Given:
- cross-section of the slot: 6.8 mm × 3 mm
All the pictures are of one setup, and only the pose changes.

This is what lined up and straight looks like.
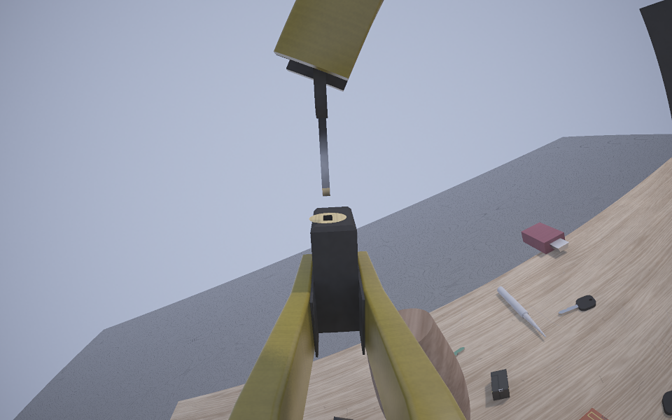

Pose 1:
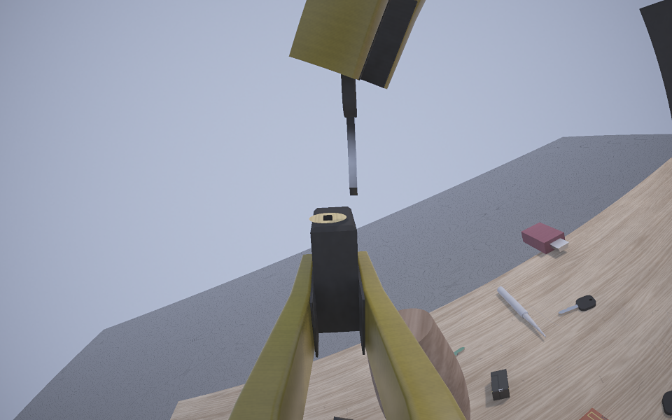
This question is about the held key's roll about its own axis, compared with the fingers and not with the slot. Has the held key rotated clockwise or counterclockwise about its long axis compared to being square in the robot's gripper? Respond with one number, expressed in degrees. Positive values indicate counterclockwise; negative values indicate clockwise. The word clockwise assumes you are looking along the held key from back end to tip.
+21

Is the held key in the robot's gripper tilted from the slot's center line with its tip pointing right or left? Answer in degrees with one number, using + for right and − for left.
0

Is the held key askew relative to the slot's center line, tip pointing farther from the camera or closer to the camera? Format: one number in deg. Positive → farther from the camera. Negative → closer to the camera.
0

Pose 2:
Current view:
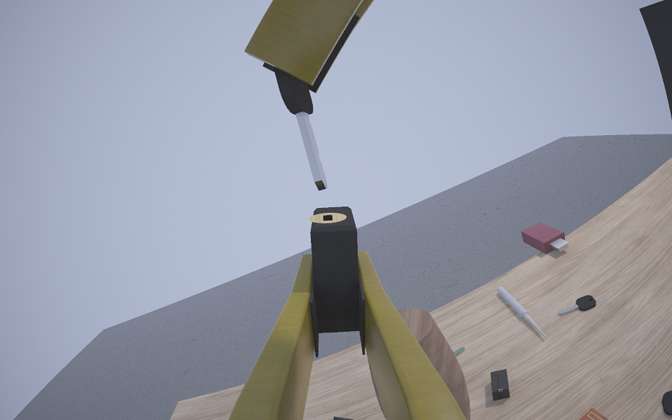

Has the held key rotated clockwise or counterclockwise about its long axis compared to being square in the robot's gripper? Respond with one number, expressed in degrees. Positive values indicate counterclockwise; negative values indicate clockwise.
-11

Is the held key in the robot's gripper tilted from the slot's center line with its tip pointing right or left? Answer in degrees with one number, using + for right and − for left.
+12

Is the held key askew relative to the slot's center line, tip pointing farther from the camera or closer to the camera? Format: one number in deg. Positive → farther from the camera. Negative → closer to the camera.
-8

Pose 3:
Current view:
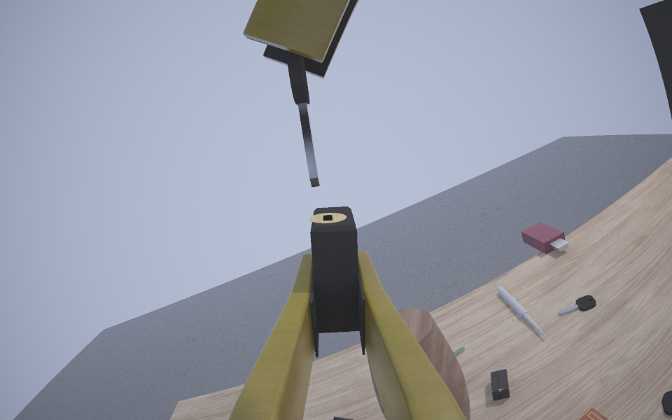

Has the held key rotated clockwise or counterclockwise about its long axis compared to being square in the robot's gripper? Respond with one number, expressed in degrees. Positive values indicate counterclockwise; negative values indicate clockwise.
0

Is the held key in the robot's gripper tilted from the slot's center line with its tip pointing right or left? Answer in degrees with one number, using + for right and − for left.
+6

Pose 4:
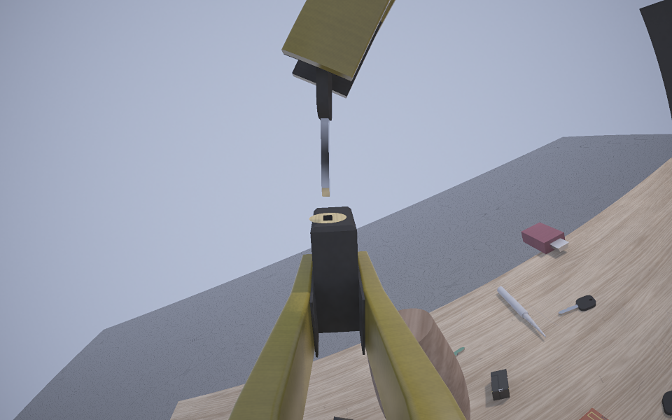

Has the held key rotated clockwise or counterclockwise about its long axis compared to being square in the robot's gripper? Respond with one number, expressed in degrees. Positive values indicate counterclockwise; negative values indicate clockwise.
-4

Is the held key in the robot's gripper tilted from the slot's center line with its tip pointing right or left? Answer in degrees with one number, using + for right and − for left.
-2

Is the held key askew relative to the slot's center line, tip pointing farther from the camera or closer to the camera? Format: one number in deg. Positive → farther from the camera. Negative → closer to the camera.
-5

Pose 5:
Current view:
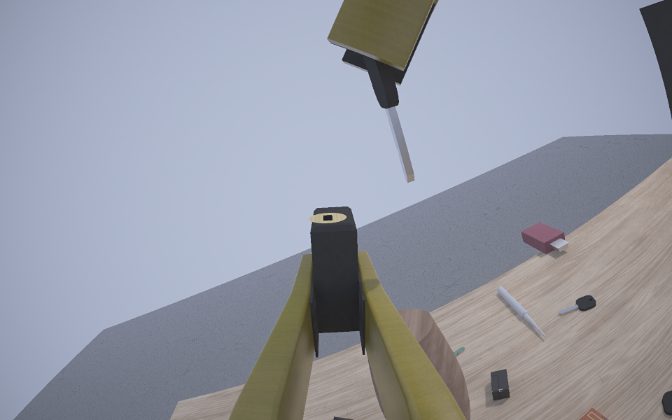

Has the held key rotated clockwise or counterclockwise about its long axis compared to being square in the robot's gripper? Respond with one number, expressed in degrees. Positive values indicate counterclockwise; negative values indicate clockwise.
+8

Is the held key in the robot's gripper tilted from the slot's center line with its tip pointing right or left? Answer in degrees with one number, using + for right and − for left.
+15

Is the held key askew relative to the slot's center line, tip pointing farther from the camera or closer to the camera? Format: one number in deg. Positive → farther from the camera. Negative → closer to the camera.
+7

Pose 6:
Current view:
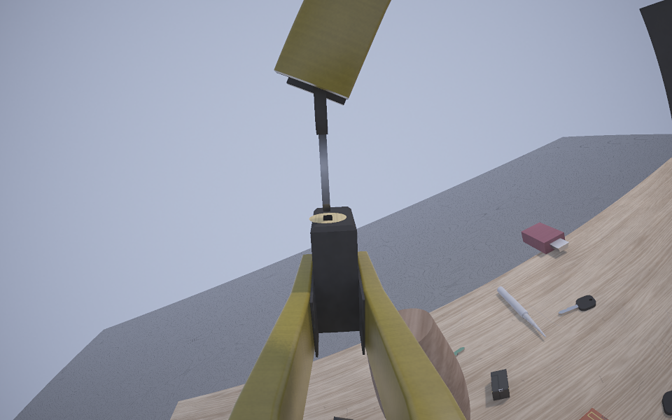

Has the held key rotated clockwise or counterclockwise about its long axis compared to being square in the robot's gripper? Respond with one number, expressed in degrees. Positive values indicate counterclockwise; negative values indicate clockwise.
0

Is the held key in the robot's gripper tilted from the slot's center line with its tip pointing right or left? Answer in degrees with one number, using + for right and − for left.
0

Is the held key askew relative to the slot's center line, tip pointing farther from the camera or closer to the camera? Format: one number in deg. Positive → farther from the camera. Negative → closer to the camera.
0

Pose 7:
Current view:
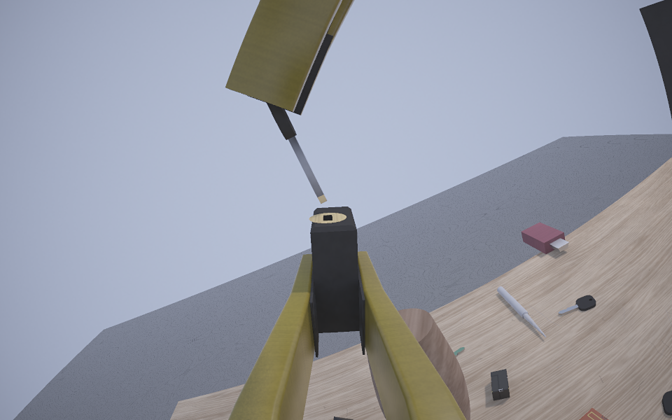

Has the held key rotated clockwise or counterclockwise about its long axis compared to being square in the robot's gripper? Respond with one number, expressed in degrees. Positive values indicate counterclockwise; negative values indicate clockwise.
+4

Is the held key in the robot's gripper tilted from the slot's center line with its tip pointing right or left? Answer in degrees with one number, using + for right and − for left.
+23

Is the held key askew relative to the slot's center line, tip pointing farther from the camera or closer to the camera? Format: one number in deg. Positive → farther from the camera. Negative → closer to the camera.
+1
